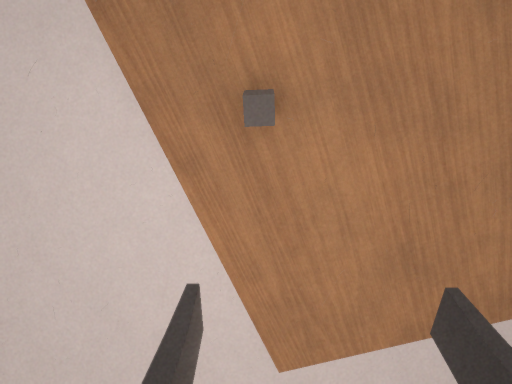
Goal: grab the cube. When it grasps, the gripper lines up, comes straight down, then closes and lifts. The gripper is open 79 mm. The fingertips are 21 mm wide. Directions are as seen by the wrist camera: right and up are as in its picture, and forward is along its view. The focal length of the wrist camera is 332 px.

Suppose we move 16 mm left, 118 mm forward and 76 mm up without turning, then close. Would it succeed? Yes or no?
No

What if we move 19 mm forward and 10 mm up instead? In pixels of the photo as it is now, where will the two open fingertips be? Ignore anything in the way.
(209, 266) and (410, 269)

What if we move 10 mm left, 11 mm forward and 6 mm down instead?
(180, 313) and (394, 316)

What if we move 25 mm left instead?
(126, 307) and (361, 311)

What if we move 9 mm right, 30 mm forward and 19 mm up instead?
(233, 238) and (419, 240)

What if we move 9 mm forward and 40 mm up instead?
(205, 190) and (423, 193)

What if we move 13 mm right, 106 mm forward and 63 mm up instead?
(247, 155) and (367, 157)
